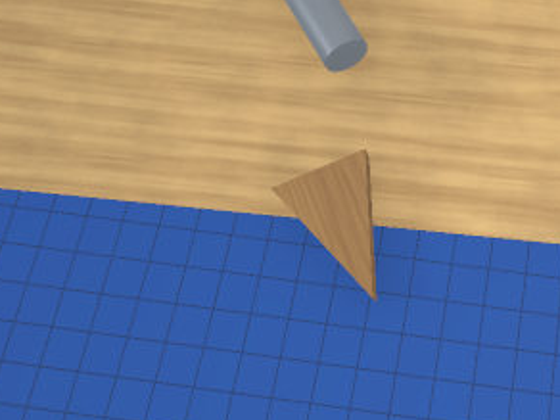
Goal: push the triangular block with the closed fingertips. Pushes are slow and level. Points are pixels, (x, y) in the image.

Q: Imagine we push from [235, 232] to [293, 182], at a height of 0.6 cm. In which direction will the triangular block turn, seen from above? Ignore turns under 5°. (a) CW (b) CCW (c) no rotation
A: a
